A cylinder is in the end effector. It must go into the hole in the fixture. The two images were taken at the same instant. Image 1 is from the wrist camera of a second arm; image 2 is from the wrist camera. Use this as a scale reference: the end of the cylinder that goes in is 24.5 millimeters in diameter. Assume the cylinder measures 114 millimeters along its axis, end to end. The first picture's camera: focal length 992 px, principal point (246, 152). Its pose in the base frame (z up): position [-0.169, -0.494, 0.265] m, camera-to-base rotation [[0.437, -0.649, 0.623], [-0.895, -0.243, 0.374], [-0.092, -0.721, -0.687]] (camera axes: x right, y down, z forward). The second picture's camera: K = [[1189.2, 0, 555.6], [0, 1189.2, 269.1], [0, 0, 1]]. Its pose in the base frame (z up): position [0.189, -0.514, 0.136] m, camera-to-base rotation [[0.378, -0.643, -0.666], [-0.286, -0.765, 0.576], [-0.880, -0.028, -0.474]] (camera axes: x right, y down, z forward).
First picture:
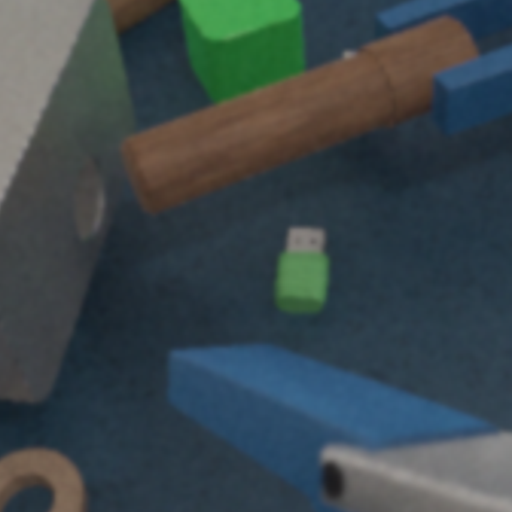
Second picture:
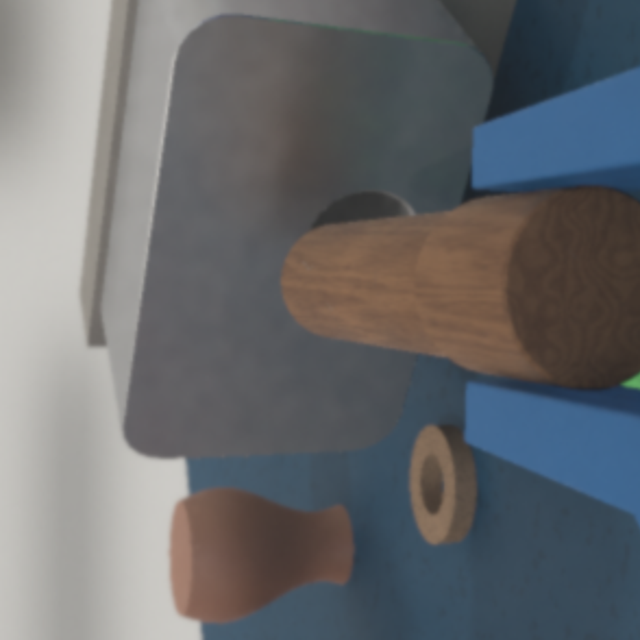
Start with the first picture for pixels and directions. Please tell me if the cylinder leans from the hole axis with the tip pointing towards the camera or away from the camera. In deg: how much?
Towards, 24°
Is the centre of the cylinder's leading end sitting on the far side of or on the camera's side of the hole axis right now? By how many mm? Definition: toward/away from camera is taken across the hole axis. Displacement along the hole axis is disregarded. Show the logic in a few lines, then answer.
The first picture: tip at (133, 179), hole at (89, 198)
The second picture: tip at (334, 281), hole at (363, 240)
Let g be the gap along the axis, d the offset away from the first picture's camera, and s the offset downward in the first picture
s ≈ -6.7 mm
In the first picture it looks 12.5 mm out along the axis: 0.94 g + 0.33 d = 12.5
In the second picture it looks -9.4 mm across the axis (right is positive): 0.99 d + 0.17 s = -9.4
Solving: g = 16.2 mm, d = -8.3 mm
Answer: Camera's side, 8.3 mm
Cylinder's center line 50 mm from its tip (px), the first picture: (282, 122)
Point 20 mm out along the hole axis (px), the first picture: (151, 202)
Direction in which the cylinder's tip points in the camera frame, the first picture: [-0.91, 0.35, -0.23]
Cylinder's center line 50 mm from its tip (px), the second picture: (418, 283)
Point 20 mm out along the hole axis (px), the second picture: (387, 288)
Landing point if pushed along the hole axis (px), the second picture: (317, 241)
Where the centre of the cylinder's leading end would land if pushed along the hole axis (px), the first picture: (82, 176)
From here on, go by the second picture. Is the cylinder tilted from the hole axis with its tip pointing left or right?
Left
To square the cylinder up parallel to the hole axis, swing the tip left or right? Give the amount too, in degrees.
Right, 17°
